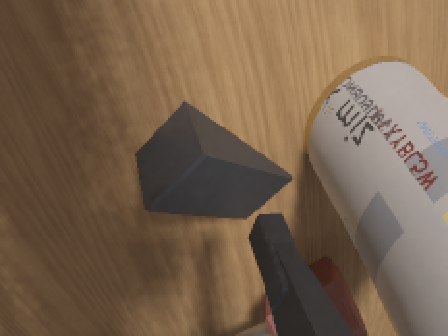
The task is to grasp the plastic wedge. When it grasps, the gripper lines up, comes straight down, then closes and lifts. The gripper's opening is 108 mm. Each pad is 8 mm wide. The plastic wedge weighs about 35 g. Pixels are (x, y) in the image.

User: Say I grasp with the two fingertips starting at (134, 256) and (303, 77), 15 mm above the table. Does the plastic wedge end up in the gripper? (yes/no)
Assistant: yes
